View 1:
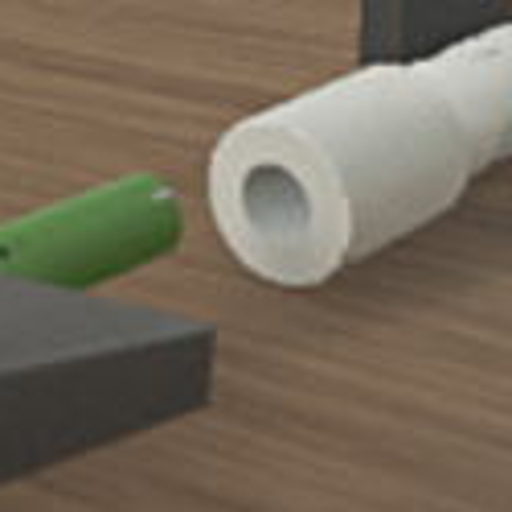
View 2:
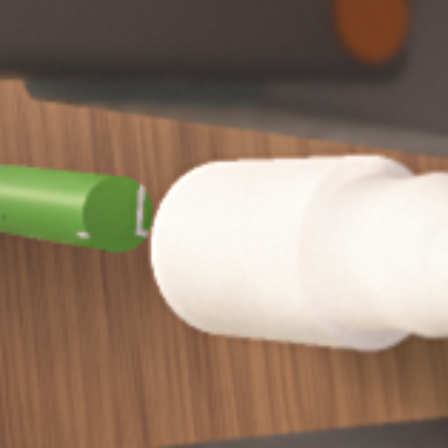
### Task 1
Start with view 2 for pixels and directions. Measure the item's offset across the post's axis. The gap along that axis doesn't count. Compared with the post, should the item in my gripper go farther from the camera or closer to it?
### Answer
It should go closer to the camera.

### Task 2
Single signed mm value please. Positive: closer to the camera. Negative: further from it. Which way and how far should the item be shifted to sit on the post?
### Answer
3

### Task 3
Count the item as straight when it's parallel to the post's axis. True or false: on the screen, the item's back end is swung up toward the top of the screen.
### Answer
True

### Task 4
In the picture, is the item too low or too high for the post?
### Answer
It's too low in the picture.

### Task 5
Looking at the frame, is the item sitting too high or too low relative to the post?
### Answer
Too low

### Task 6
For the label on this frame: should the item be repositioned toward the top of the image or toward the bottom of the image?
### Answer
Top
